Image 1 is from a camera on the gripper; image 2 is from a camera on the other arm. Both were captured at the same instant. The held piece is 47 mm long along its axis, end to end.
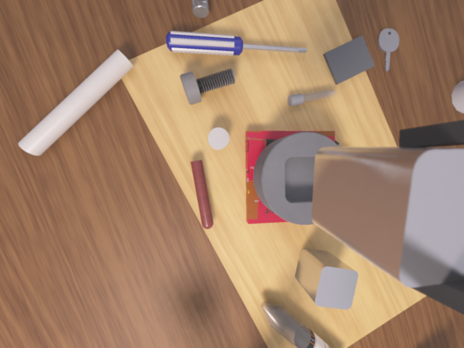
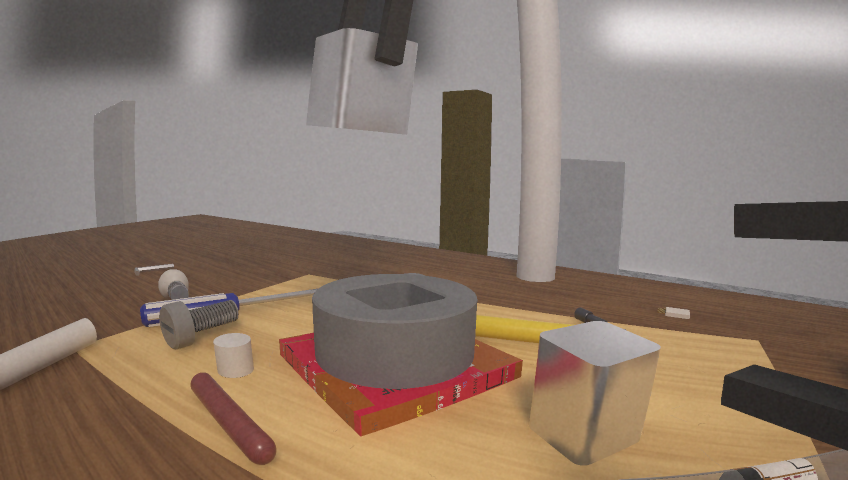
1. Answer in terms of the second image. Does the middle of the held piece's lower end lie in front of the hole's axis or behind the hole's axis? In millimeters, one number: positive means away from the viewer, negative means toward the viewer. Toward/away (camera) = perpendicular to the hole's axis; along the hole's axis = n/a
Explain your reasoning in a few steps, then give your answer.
The second image: leading end at (355, 129), hole at (394, 293)
The first image: leading end at (349, 186), hole at (307, 179)
Let g be the gap along the axis, d the offset away from the second image's camera, and s the offset to the right in the second image
s ≈ -21.3 mm
In the second image it looks 82.3 mm out along the axis: 0.96 g + 0.28 d + 0.01 s = 82.3
In the first image it looks 0.7 mm across the axis (down is positive): -0.93 d + 0.37 s = 0.7
Solving: g = 88.6 mm, d = -9.2 mm
Final answer: -9.2

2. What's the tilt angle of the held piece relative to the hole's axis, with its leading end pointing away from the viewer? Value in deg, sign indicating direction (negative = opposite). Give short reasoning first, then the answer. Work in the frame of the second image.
If it were straight, the held piece would be seen about 94° from end-on
It's seen about 90° from end-on
Its rear end leans 94 - 90 = 4° toward the viewer, so its leading end points away from the viewer
Final answer: 4

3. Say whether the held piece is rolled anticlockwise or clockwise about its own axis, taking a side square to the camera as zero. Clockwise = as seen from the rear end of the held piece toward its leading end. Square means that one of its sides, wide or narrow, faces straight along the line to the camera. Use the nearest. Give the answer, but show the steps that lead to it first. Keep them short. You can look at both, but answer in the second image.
Across its leading end, its midline runs from (317, 126) to (389, 132)
Square to the camera, that would run from (314, 125) to (395, 133)
So it's rolled about 28° anticlockwise
Final answer: anticlockwise

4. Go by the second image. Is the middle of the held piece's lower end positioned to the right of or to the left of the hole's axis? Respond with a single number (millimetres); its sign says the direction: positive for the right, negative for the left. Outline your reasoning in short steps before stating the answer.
Leading end at (355, 129), hole at (394, 293)
Gap along the axis ≈ 88.7 mm
Pushed straight in, it lands at (355, 298)
Its miss has a component of 39.0 px to the left
Scale that way ≈ 1.83 px/mm
Offset = 39.0 / 1.83 = 21.3 mm
Final answer: -21.3

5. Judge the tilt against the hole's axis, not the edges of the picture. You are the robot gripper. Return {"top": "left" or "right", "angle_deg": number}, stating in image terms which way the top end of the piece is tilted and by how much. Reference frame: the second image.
{"top": "right", "angle_deg": 5}

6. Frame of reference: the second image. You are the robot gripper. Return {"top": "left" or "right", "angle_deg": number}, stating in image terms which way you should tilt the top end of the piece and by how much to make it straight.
{"top": "left", "angle_deg": 5}
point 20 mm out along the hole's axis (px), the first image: (318, 180)
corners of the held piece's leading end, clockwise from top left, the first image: (315, 146), (387, 146), (379, 221), (310, 227)
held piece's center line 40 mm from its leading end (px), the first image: (438, 211)
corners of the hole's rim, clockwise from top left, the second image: (341, 289), (405, 279), (450, 296), (381, 310)
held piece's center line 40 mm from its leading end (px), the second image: (364, 52)
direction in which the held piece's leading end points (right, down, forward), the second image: [-0.12, 0.96, 0.24]
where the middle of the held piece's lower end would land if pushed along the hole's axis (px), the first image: (284, 176)
